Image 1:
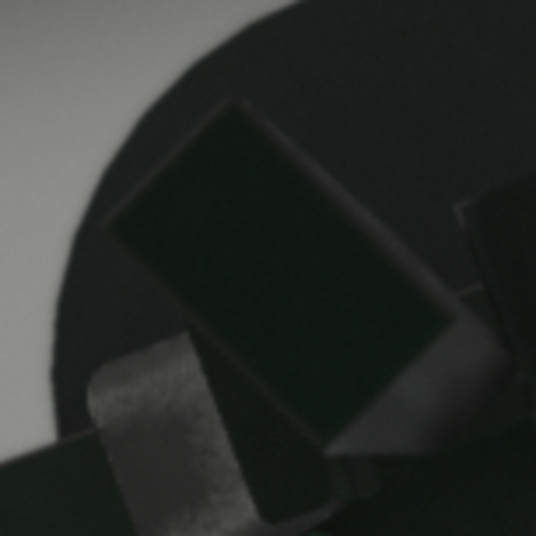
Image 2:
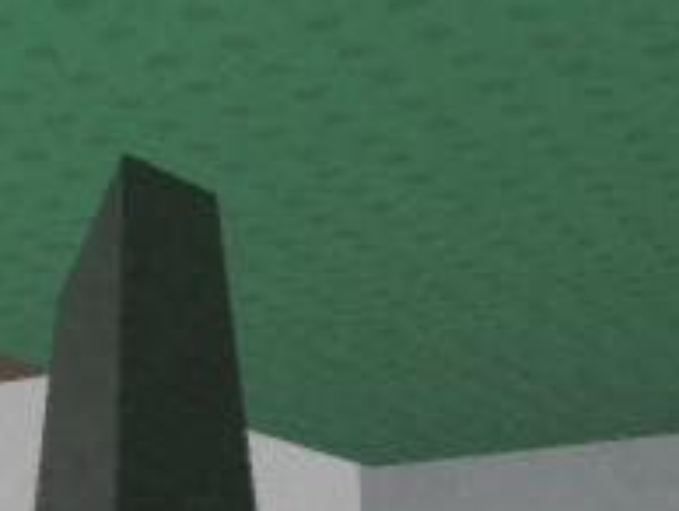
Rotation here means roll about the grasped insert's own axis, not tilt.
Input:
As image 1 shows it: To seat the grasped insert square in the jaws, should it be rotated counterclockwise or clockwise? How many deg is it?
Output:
24° clockwise
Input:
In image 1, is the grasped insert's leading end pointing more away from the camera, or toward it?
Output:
toward
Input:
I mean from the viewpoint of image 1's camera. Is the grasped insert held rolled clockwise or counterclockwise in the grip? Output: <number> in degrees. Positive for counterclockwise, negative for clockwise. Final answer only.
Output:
+24
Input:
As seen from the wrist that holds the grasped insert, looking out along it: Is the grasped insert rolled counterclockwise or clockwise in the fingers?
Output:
clockwise
